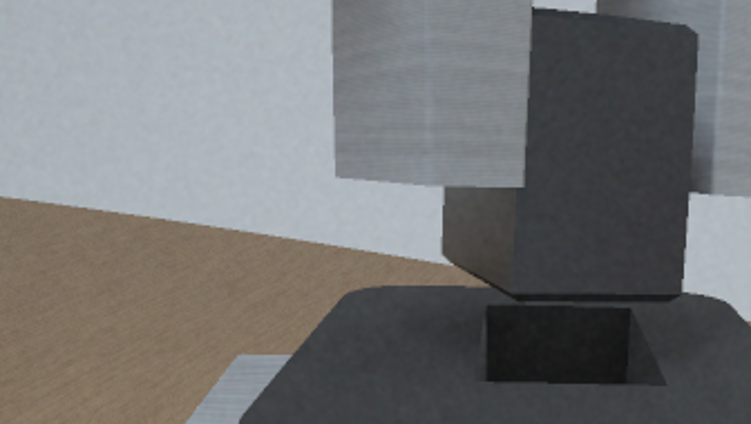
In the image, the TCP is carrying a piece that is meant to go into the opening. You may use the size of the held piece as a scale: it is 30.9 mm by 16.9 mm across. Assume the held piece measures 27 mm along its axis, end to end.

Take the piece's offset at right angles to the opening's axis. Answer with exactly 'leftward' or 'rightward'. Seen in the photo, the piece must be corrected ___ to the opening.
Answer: rightward

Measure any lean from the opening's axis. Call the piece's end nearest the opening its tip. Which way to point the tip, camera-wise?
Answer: Away from the camera.

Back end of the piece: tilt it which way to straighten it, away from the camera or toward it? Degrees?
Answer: Toward the camera, 4°
